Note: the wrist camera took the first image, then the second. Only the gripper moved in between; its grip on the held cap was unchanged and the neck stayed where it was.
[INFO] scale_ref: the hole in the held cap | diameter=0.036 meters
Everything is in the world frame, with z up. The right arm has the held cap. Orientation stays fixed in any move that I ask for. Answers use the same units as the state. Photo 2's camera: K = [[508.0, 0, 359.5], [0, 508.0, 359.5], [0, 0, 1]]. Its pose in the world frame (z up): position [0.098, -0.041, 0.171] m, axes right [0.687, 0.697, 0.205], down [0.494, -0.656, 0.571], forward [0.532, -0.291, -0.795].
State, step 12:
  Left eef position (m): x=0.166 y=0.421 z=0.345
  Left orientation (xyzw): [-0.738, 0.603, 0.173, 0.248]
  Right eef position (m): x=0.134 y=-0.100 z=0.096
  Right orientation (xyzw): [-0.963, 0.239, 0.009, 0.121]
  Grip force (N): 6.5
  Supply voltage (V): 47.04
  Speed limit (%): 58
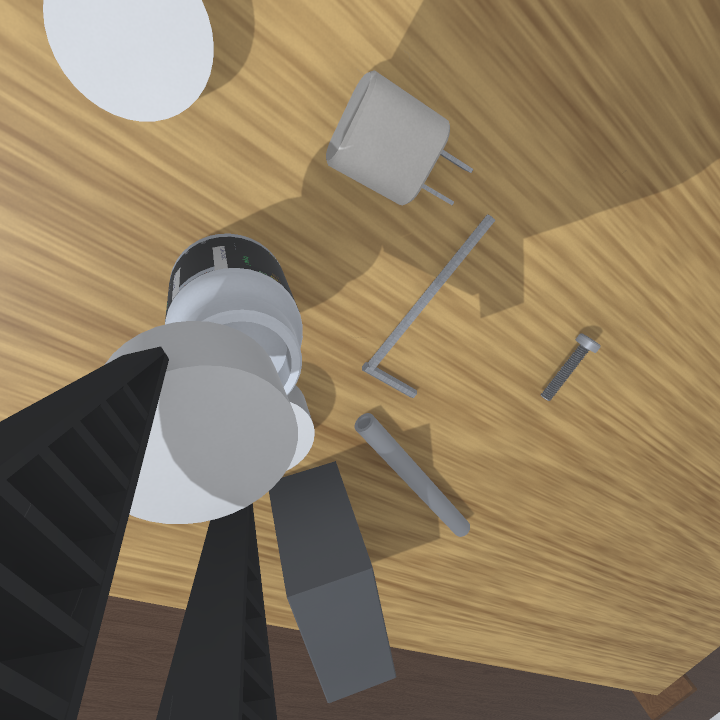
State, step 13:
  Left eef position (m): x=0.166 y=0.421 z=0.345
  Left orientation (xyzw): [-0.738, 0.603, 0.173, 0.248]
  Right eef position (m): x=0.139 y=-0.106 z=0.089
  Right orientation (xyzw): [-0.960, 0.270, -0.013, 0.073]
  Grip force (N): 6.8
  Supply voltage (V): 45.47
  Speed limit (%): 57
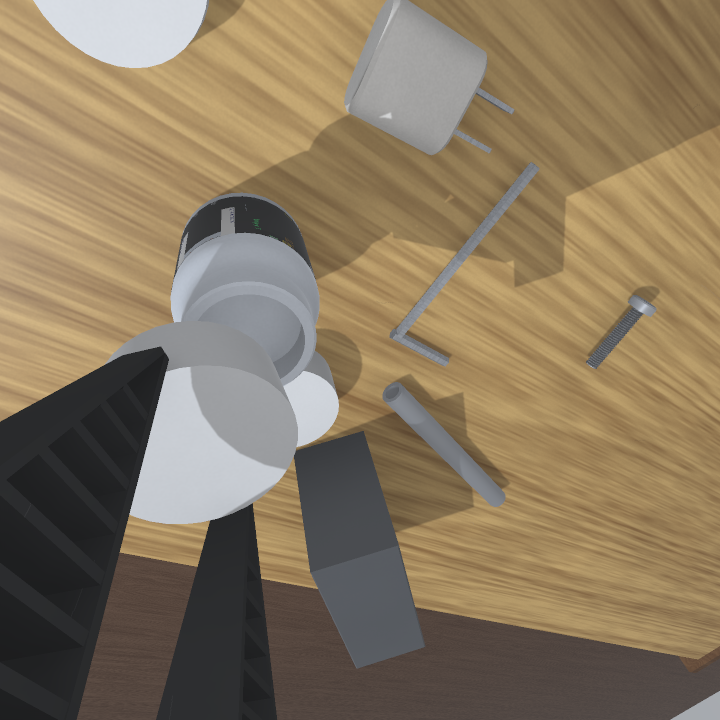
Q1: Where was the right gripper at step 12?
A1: x=0.134 y=-0.100 z=0.096
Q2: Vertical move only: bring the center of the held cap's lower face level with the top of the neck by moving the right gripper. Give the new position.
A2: x=0.139 y=-0.106 z=0.071
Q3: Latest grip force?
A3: 6.8 N
